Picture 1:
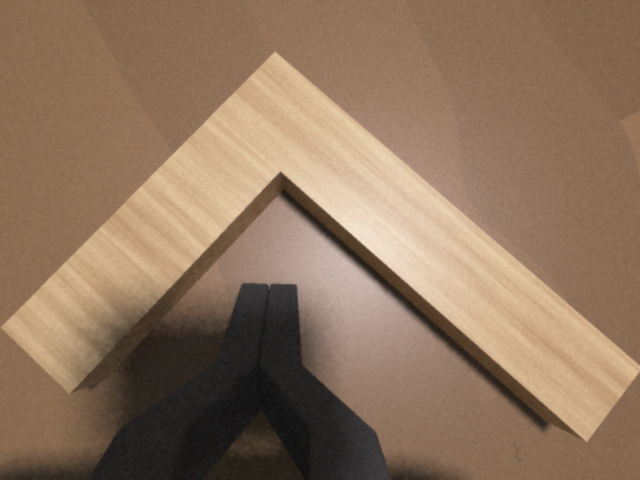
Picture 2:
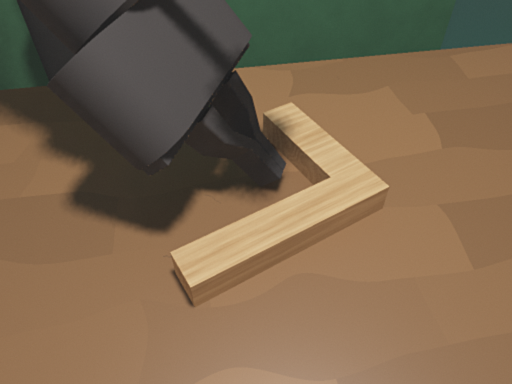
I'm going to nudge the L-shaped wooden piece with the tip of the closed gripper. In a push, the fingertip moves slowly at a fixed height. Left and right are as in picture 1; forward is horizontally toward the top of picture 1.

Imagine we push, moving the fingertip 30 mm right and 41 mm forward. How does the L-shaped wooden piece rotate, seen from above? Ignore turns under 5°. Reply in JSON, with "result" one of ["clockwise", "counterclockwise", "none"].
{"result": "none"}

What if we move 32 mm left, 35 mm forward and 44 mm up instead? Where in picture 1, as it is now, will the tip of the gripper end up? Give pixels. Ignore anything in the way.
(83, 125)
